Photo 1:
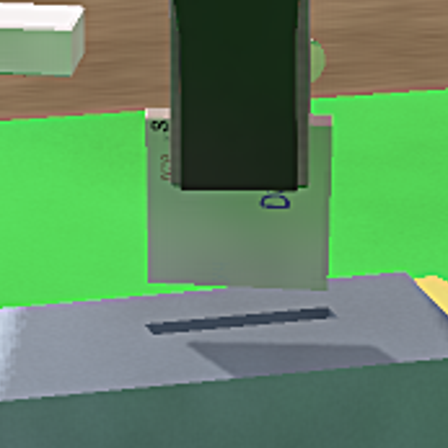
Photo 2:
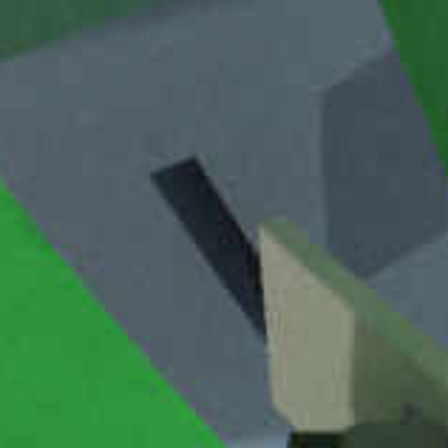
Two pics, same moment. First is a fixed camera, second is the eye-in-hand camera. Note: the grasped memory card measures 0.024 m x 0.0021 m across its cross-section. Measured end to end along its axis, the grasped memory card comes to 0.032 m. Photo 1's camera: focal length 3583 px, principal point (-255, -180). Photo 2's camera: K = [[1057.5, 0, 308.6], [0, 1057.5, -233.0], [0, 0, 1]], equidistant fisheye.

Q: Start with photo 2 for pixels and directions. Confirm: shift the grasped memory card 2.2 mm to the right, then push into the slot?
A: Not yet. That move goes the wrong way. Swing the grasped memory card's rear end 27° to the left, pivoting on its leading end. Turn it 19° anticlockwise, as seen from its rear end. Move the grasped memory card 2.2 mm to the left. Then guide it straight in.
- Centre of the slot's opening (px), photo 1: (241, 320)
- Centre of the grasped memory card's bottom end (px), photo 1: (237, 282)
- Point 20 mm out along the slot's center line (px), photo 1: (240, 182)
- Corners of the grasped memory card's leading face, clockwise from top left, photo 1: (148, 272), (327, 280), (327, 292), (147, 284)
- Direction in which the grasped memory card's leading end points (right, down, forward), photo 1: [0.08, 0.76, 0.65]
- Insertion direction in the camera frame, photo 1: [0.03, 0.97, 0.23]
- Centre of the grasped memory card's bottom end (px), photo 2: (275, 317)
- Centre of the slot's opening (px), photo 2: (234, 260)
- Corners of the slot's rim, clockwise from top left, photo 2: (147, 174), (195, 156), (306, 329), (266, 343)
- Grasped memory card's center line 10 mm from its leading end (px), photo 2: (357, 393)
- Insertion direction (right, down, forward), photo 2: [-0.21, -0.38, 0.90]
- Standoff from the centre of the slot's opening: 6.5 mm
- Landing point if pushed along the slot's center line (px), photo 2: (260, 259)
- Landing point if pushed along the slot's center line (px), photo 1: (237, 326)
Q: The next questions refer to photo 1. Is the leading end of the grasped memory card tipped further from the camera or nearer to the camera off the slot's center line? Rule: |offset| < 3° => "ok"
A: Further
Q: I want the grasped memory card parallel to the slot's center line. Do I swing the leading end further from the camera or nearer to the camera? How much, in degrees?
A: Nearer, 27°
